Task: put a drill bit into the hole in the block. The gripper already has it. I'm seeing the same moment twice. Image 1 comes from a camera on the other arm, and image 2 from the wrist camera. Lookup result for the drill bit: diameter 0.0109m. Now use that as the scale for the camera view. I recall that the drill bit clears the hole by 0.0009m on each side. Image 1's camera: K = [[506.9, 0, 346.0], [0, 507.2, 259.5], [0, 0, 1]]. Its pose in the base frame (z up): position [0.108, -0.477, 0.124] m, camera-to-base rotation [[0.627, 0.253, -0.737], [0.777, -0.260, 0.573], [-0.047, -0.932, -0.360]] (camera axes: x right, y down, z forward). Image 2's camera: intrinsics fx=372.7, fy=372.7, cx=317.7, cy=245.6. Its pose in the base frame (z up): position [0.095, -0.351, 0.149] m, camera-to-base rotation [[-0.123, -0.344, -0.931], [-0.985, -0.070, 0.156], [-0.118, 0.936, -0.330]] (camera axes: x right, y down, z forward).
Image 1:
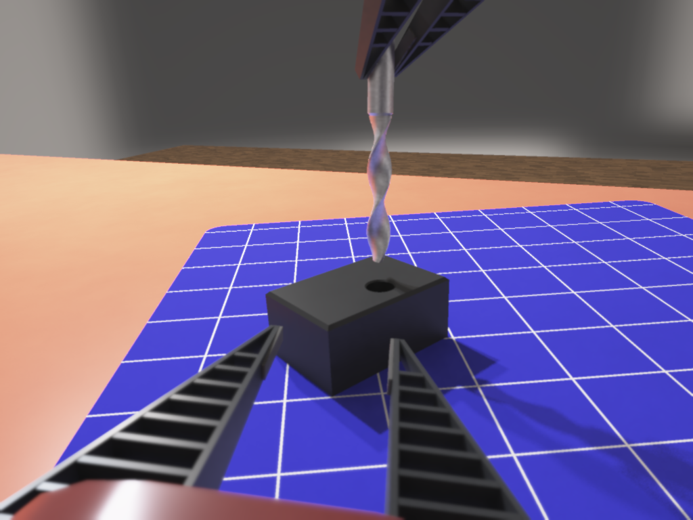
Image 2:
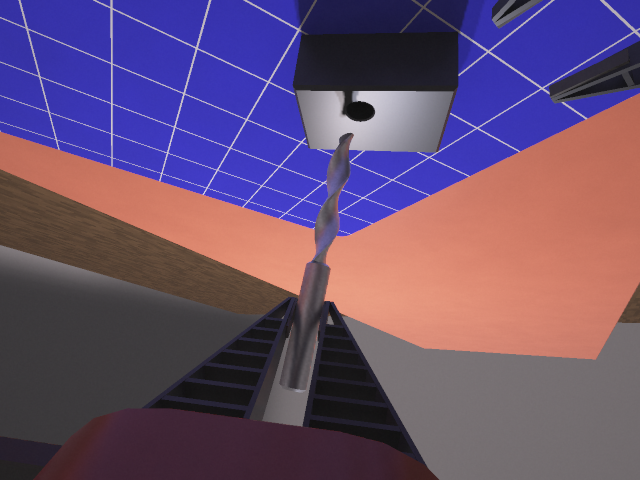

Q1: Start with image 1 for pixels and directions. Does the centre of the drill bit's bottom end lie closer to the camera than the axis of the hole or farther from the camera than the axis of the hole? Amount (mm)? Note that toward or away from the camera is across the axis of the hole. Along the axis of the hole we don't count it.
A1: farther, 10 mm
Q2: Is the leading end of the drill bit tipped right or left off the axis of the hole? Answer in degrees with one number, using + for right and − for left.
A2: -2
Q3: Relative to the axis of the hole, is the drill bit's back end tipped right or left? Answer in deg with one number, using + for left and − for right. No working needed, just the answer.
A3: -2
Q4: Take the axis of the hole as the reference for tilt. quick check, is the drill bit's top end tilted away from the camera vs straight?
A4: yes
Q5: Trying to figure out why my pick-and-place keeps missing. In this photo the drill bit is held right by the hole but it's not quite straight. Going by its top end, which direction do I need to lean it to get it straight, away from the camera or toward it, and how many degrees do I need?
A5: Toward the camera, 6°
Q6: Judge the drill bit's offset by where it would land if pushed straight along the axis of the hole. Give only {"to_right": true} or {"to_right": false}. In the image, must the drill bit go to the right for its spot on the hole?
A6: {"to_right": true}
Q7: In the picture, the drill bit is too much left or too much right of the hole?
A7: Too much left
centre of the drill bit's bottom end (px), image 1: x=378, y=259
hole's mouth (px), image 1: x=380, y=285
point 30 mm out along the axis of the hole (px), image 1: x=378, y=221
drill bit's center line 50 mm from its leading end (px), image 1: x=379, y=147
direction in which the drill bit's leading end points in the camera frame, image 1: [0.00, 0.96, 0.27]
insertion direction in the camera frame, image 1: [0.05, 0.93, 0.36]
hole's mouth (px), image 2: x=359, y=111
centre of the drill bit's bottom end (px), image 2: x=346, y=137
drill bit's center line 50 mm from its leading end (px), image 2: x=325, y=235
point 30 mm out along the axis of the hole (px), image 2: x=354, y=168
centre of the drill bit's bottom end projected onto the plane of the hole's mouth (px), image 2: x=347, y=122
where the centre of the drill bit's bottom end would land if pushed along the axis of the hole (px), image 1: x=378, y=277
